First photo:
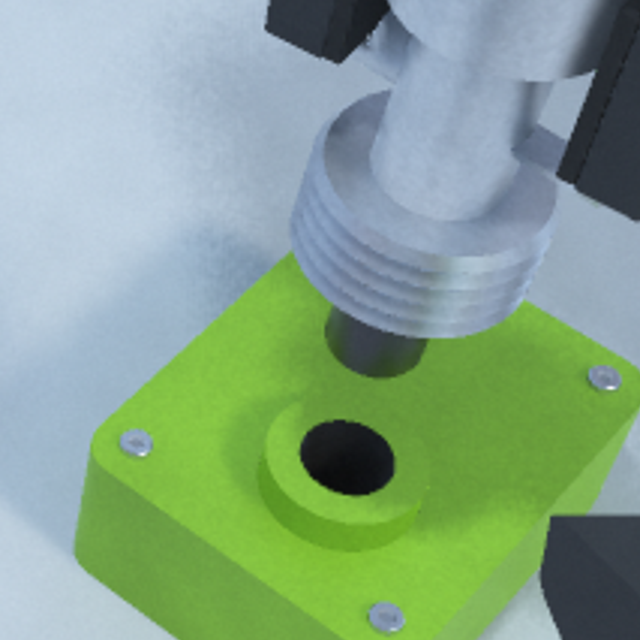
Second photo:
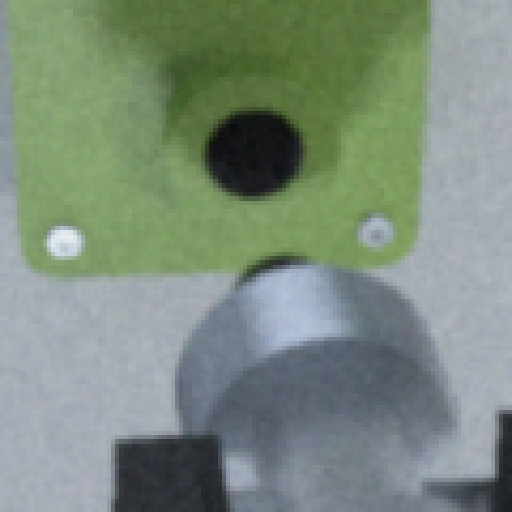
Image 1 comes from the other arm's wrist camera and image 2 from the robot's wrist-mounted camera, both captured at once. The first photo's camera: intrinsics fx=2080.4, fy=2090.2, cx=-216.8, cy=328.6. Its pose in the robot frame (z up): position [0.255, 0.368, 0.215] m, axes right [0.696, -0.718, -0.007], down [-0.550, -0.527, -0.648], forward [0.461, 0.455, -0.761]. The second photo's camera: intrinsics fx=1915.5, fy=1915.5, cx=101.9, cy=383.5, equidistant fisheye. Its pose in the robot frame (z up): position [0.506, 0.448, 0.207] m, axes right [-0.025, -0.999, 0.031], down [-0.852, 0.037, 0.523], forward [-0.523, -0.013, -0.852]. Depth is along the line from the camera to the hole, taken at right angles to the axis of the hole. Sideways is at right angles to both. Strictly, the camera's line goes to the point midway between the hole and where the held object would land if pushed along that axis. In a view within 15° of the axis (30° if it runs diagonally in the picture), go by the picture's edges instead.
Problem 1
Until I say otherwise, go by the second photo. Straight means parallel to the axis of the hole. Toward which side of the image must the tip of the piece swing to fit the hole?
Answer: Right
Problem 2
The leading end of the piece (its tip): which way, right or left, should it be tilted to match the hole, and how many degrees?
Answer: Right, 2°
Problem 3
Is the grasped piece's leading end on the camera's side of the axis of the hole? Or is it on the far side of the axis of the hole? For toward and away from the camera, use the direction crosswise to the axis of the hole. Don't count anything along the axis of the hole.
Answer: far side
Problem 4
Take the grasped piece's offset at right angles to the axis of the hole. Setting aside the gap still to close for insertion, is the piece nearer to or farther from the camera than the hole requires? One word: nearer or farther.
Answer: farther
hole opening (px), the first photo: (347, 457)
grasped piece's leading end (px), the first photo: (372, 341)
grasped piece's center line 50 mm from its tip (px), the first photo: (501, 9)
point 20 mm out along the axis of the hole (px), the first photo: (381, 353)
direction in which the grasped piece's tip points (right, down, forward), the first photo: [-0.02, 0.63, 0.78]
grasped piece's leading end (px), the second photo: (280, 299)
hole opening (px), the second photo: (254, 154)
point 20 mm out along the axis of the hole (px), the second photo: (273, 234)
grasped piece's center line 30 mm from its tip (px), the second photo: (330, 460)
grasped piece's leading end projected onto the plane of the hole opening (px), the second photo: (255, 189)
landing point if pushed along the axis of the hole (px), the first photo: (328, 479)
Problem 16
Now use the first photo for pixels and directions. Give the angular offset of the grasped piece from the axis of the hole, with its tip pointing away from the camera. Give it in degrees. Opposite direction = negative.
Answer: +1
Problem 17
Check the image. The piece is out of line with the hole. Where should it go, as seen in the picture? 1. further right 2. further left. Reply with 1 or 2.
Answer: 1
